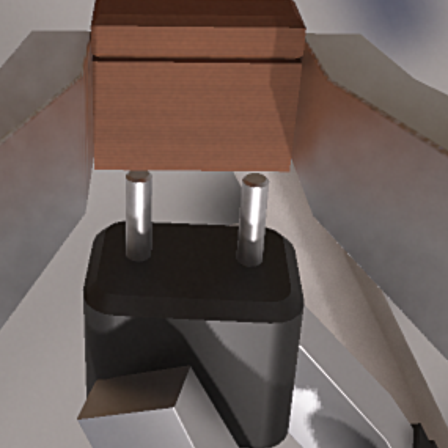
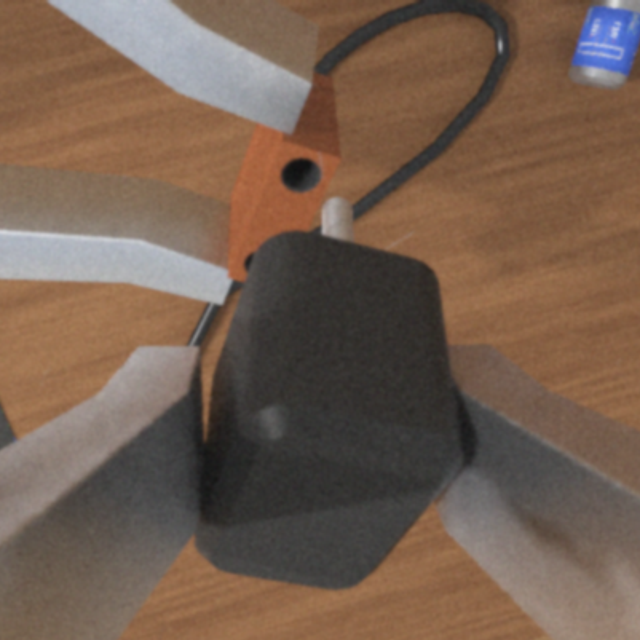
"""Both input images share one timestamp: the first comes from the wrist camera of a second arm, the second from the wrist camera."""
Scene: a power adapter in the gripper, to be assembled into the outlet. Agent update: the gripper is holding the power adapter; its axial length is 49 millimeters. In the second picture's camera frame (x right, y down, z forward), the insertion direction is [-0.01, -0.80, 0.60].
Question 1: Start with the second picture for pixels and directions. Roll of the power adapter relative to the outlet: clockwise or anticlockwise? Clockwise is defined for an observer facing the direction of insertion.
anticlockwise
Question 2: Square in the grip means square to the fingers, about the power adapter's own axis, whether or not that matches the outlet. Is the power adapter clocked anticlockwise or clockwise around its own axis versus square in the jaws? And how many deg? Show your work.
Across its tip, its midline runs from (304, 252) to (329, 258)
Square in the fingers, that would run from (304, 255) to (330, 255)
So it's rolled about 16° clockwise
Answer: clockwise, 16°
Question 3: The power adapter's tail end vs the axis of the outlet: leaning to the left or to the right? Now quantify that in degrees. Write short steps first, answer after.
Tip at (317, 255)
30 mm back along its center line: (316, 400)
If it were straight, that would be at (327, 403)
The difference has a component of 10.2 px to the left
At about 7.4 px/mm, that's 10.2 / 7.4 = 1.4 mm
Its tail end leans asin(1.4 / 30) = 3° that way, so its tip points to the right
Answer: left, 3°
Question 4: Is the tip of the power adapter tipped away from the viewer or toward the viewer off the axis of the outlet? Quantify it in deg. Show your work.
If it were straight, the power adapter would be seen about 41° from end-on
It's seen about 40° from end-on
Its tail end leans 41 - 40 = 1° toward the viewer, so its tip points away from the viewer
Answer: away, 1°
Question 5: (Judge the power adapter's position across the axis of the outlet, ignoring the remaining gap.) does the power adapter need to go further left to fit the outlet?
yes
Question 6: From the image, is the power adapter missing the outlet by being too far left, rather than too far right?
No
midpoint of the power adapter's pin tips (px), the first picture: (197, 175)
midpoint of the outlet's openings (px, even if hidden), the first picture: (190, 153)
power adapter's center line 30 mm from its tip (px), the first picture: (190, 319)
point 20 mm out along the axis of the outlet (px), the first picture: (186, 256)
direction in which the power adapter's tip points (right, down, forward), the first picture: [0.01, -0.90, -0.44]
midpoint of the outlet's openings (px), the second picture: (280, 222)
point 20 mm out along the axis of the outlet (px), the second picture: (282, 309)
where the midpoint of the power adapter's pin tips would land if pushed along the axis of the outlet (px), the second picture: (315, 223)
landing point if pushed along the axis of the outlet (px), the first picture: (199, 134)
